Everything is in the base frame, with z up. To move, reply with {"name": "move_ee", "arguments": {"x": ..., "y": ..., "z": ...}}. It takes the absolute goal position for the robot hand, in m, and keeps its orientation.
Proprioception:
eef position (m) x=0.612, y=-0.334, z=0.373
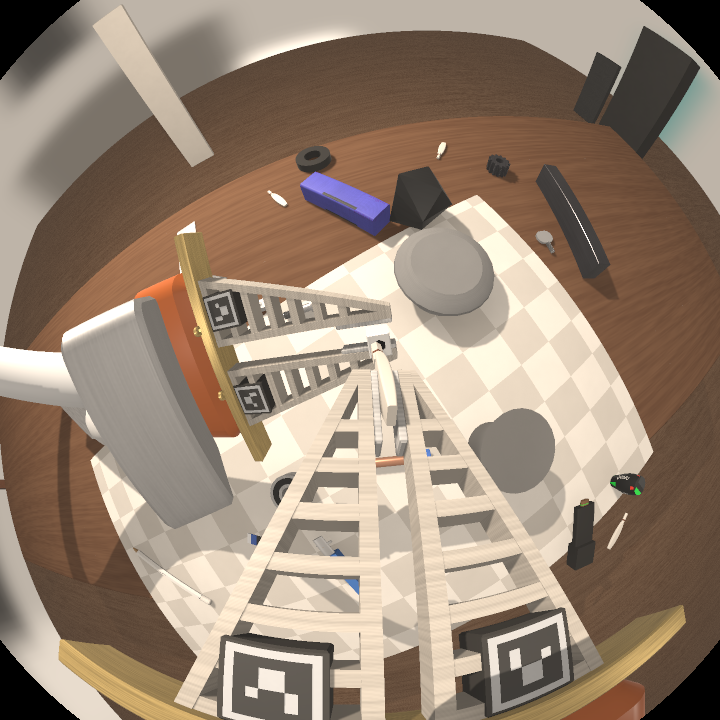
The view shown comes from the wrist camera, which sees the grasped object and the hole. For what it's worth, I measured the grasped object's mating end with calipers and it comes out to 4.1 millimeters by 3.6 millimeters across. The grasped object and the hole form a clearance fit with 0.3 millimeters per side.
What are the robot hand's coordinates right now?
x=0.612, y=-0.334, z=0.373
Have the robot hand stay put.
{"name": "move_ee", "arguments": {"x": 0.612, "y": -0.334, "z": 0.373}}
